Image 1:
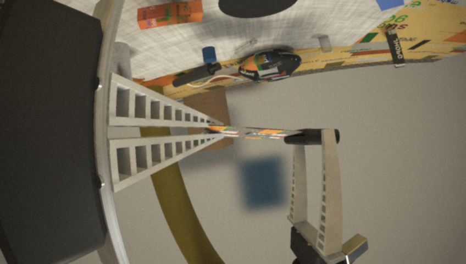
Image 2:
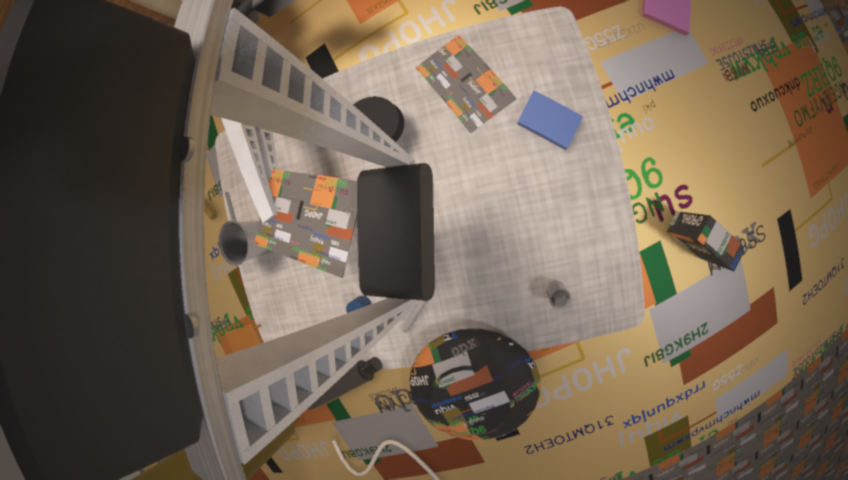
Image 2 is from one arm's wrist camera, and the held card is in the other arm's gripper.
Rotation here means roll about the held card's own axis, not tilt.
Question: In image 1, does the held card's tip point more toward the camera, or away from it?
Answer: Away

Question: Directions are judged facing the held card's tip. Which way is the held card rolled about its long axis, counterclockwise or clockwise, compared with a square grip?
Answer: Clockwise

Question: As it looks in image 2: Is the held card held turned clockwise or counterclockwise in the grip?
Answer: Clockwise
